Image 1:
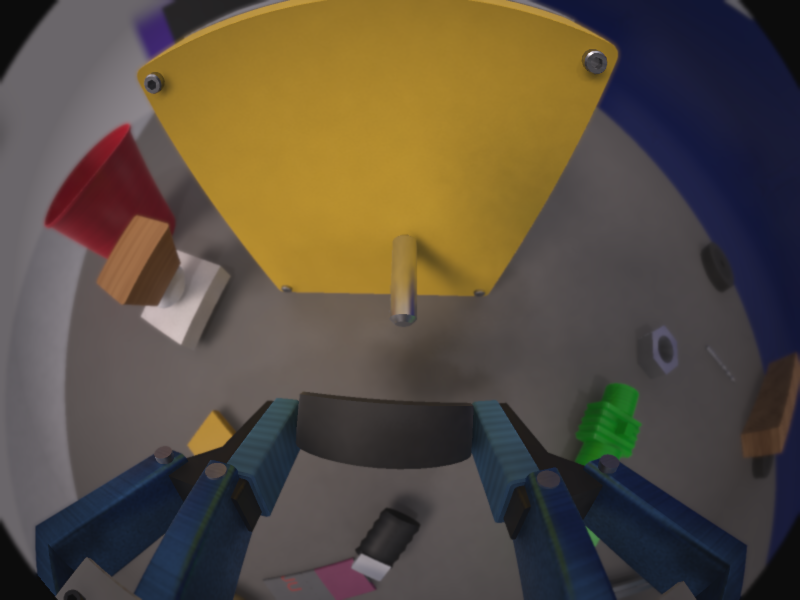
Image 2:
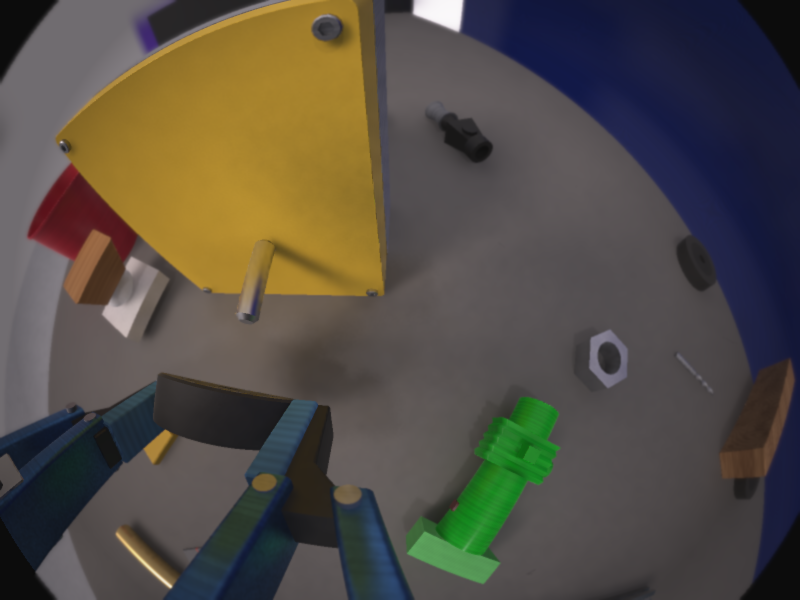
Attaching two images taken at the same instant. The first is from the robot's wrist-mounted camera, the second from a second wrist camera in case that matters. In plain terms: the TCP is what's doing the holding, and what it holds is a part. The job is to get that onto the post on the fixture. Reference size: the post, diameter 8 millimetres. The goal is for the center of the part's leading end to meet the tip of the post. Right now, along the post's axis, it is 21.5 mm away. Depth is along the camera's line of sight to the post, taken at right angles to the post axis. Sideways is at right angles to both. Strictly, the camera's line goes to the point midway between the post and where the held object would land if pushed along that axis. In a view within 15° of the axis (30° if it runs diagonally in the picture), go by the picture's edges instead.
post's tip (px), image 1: (403, 324)
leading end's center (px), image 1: (386, 400)
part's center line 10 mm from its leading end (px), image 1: (384, 435)
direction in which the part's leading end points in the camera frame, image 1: [0.06, -0.93, 0.35]
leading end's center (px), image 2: (229, 388)
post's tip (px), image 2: (246, 321)
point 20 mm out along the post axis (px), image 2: (235, 384)
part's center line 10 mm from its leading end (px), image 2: (225, 419)
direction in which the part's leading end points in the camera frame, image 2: [0.06, -0.93, 0.35]
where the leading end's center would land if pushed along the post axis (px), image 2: (239, 323)
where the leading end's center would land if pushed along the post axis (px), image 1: (389, 326)

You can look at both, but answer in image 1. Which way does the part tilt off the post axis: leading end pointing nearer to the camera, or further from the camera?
nearer

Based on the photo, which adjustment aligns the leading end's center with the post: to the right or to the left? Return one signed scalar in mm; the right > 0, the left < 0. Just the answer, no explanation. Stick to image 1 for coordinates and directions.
4.0

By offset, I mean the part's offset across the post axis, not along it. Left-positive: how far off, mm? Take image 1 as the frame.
4.0 mm

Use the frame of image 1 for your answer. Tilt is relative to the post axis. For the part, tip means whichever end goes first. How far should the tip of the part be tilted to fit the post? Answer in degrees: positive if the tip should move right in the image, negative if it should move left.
-2°

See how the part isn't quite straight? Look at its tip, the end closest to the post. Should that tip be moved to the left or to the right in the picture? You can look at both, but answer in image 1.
Left

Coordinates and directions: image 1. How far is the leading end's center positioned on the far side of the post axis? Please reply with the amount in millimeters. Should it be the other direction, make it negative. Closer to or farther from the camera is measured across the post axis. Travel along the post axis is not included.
2.6

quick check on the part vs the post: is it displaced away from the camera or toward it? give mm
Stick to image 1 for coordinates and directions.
away from the camera, 2.6 mm

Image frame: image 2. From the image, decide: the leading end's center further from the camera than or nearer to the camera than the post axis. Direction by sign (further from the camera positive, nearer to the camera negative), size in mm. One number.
4.3

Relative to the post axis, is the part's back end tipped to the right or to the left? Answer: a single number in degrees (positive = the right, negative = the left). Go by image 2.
0
